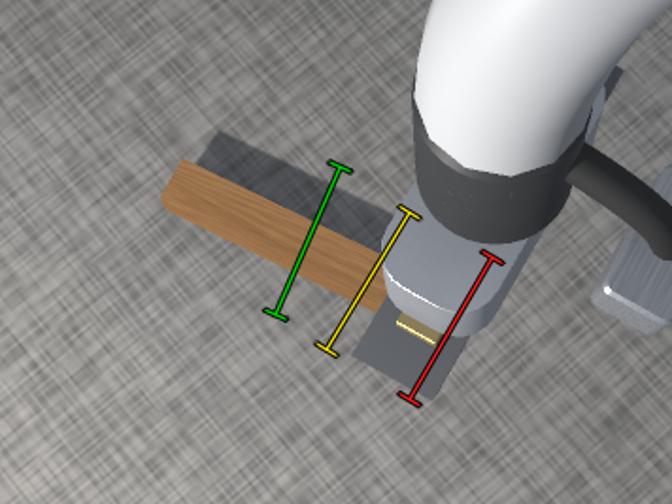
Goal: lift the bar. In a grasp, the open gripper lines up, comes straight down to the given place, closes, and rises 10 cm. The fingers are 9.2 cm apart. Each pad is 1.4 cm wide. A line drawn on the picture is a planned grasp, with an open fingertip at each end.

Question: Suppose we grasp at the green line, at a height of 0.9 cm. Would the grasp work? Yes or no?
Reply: Yes
